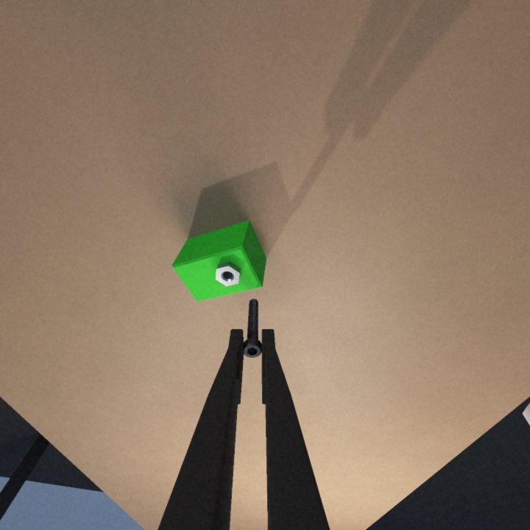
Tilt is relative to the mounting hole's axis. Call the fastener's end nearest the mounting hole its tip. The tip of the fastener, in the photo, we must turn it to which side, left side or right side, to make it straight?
right
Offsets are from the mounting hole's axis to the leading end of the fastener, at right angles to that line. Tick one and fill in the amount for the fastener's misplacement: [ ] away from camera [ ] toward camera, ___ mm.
Away from camera, 14.8 mm
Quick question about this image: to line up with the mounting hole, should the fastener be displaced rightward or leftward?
It should be displaced leftward.
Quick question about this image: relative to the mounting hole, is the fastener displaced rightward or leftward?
It's displaced rightward.
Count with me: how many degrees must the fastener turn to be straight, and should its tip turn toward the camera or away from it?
12 degrees, toward the camera.
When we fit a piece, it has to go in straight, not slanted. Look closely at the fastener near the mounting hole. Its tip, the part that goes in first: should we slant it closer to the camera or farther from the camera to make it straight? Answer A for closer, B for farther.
A
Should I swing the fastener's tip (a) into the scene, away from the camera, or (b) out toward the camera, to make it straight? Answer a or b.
b
